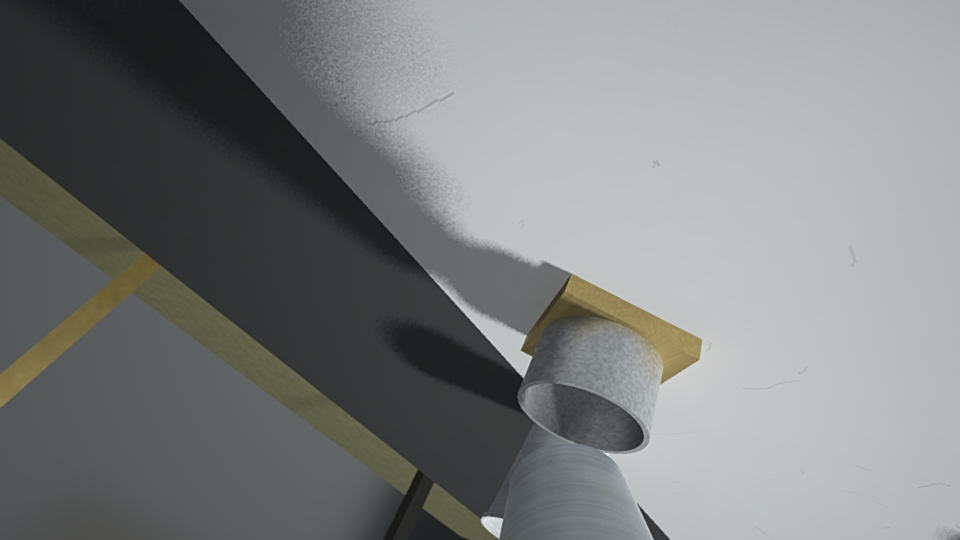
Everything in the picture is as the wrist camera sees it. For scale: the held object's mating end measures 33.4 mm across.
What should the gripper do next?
Tilt the held object's back end 17 degrees to the left and 31 degrees away from the viewer, pivoting on its leading end. Shift the held object 2.3 mm to the left. Then slide it straight in.
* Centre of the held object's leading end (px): (567, 491)
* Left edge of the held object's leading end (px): (510, 479)
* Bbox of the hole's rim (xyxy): [522, 383, 643, 451]
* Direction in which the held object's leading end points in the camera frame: [0.08, -0.32, 0.94]
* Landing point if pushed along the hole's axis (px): (587, 423)
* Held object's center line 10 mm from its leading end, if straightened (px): (557, 526)
